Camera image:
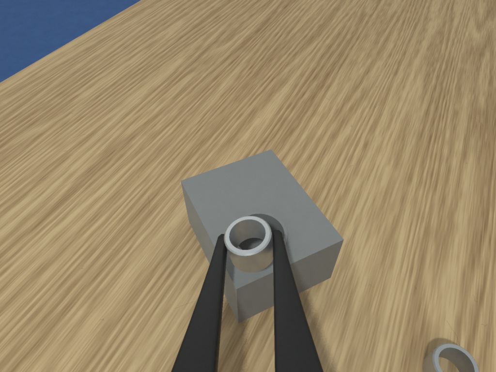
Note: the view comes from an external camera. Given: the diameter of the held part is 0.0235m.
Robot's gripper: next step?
Swing the held part's upper end 9.6° to the right, pivoting on its leading end. Shift the held part 3.4 mm to the right and 20.7 mm away from the viewer. Then push it straight in.

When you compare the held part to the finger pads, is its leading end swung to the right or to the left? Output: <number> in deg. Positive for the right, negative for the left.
0.0
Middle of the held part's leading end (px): [252, 252]
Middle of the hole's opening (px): [259, 233]
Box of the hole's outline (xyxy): [234, 213, 284, 255]
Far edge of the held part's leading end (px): [253, 233]
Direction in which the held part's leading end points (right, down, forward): [0.17, 0.67, 0.72]
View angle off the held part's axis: 33.6°
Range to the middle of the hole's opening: 21.4 cm
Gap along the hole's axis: 13.0 mm
